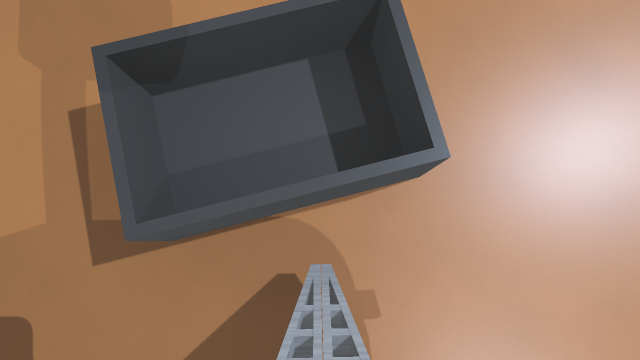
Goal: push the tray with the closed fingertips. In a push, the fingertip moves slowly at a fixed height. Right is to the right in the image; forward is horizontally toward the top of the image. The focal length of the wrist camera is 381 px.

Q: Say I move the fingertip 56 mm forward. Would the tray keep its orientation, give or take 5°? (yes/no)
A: no
